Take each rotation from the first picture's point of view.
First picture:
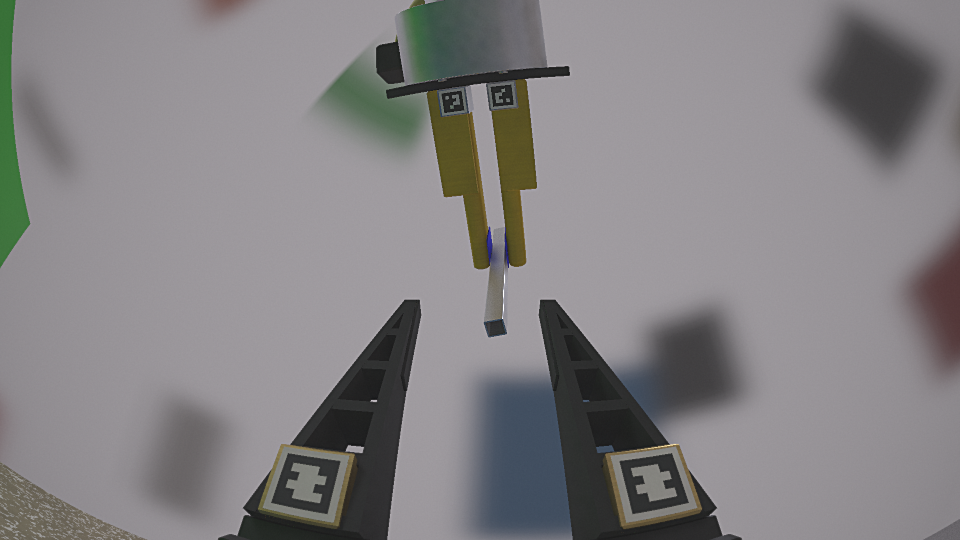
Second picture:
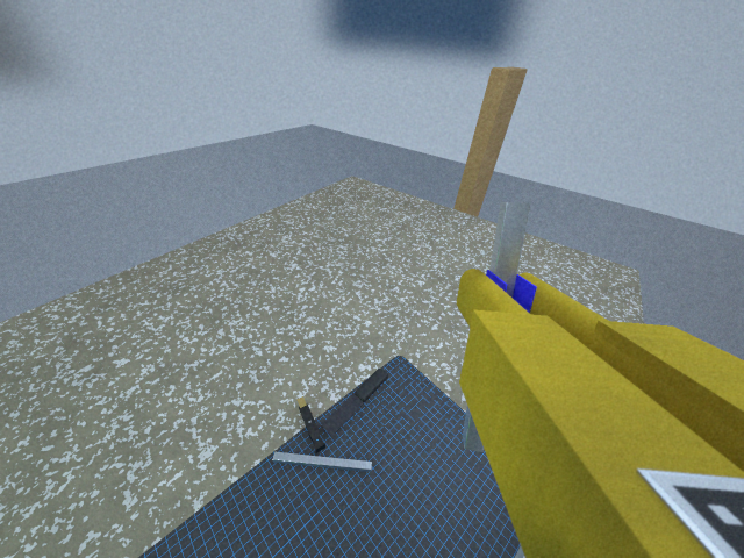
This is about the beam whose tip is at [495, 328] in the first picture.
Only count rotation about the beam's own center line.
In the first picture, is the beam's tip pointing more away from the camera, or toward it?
toward
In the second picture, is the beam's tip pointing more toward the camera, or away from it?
away
